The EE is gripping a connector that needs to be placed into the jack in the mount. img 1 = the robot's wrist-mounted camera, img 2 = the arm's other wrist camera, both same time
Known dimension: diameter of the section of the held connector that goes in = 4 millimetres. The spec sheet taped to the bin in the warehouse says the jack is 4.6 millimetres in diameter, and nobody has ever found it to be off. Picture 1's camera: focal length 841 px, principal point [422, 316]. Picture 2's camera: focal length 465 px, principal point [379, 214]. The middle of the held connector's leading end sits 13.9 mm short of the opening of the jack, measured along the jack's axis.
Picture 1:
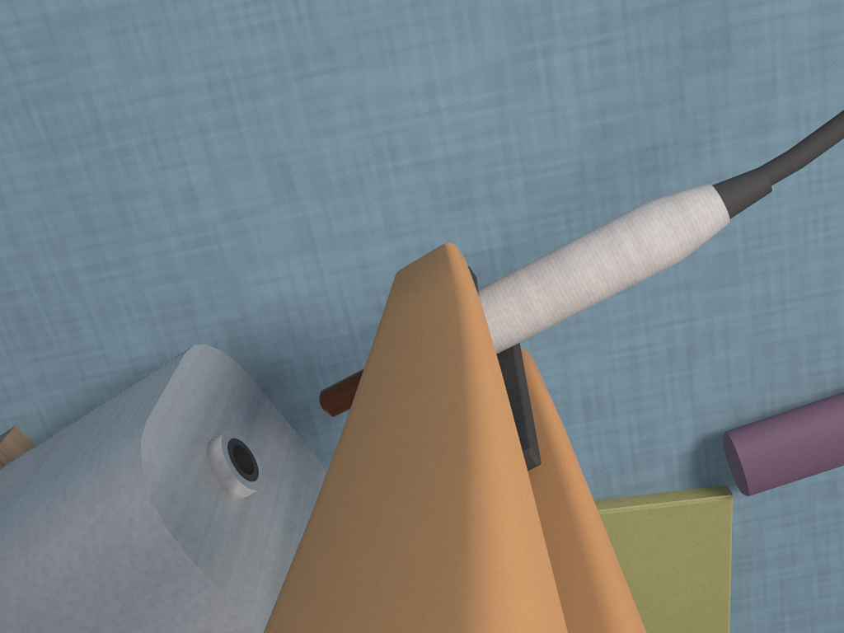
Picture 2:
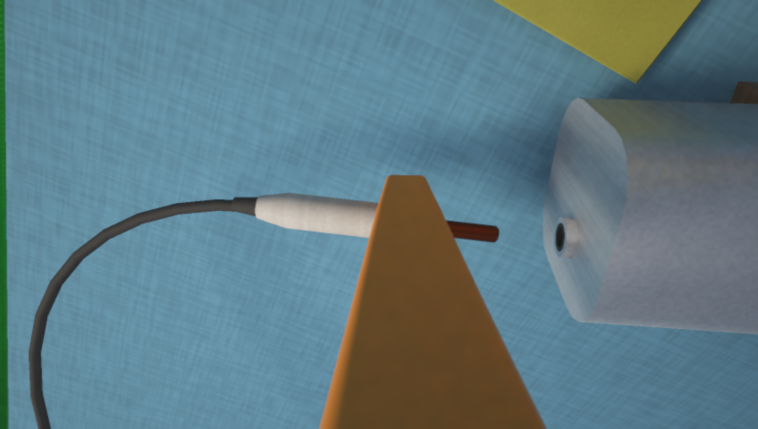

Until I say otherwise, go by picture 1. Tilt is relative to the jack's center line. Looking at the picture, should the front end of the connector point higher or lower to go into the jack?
lower

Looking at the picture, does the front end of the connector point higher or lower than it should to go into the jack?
higher

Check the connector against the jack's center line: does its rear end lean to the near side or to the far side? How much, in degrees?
Far side, 1°
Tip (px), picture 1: [324, 405]
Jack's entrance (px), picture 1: [243, 459]
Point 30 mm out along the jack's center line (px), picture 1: [427, 349]
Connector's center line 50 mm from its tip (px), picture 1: [669, 228]
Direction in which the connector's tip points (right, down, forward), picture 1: [-0.87, 0.46, 0.17]
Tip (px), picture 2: [497, 234]
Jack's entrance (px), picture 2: [560, 237]
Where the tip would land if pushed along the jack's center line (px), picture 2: [559, 238]
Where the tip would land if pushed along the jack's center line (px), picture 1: [241, 455]

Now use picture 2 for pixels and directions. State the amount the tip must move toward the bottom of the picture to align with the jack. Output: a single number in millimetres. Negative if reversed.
-0.2
